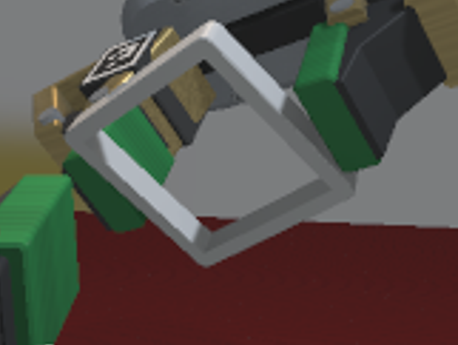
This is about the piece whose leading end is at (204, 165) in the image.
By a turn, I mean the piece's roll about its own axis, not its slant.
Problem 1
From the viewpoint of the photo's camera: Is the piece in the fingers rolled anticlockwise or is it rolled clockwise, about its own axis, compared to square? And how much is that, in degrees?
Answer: Anticlockwise, 13.1 deg

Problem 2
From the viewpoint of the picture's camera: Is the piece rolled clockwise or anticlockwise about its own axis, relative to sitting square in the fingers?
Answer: Anticlockwise

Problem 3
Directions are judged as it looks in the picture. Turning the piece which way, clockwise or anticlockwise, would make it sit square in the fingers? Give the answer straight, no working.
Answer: Clockwise

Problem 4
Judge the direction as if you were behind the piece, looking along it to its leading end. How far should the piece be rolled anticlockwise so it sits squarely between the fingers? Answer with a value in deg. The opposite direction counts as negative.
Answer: 13.1

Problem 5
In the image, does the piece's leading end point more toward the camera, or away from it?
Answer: Toward
